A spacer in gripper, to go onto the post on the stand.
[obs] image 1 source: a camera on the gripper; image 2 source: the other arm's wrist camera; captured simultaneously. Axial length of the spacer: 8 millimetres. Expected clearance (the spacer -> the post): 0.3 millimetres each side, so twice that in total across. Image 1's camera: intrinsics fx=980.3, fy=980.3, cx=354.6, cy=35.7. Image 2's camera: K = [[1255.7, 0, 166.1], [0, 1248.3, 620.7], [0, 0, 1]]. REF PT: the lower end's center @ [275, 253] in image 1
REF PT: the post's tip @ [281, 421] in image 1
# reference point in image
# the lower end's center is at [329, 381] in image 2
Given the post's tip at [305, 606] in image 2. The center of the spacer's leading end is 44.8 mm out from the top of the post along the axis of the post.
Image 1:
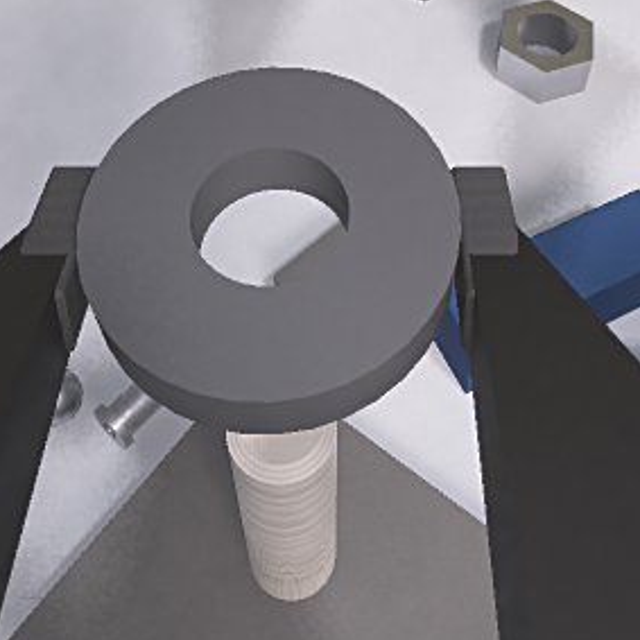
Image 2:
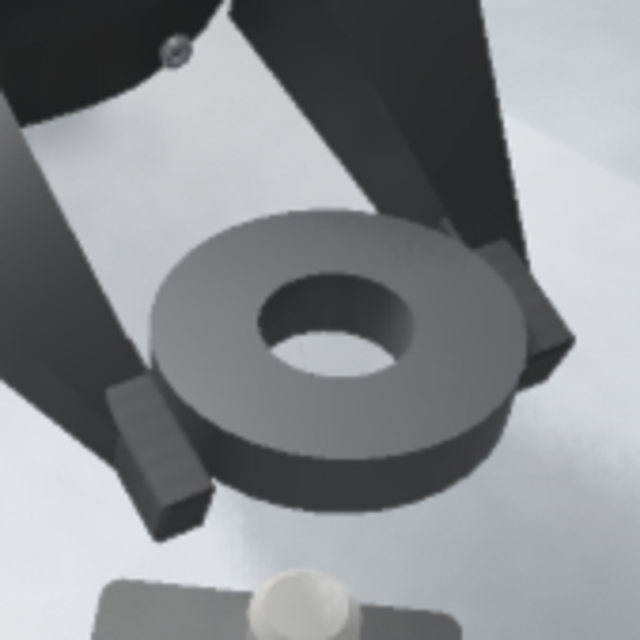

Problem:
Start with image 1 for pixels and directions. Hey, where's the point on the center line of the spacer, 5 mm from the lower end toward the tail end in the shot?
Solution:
[272, 229]

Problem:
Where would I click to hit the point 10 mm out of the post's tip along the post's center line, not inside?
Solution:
[278, 391]

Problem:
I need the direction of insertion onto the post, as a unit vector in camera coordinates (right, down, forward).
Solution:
[-0.02, 0.69, 0.72]

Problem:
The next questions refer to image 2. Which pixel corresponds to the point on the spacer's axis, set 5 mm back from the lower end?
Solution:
[333, 347]

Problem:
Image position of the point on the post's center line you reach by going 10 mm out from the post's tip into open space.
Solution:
[311, 564]

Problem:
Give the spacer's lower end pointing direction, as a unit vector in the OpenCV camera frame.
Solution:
[0.02, 0.59, 0.81]

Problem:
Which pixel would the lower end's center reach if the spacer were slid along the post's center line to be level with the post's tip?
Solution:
[300, 609]

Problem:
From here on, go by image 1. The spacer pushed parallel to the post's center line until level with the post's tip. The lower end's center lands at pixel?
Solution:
[287, 421]

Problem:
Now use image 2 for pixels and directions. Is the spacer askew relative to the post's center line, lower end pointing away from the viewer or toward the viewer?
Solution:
Toward

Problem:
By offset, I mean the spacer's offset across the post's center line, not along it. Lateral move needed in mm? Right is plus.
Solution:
0.7 mm

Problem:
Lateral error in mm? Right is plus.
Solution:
-0.7 mm

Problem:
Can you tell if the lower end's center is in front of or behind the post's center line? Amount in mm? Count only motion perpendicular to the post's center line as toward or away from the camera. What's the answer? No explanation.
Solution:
In front, 0.6 mm
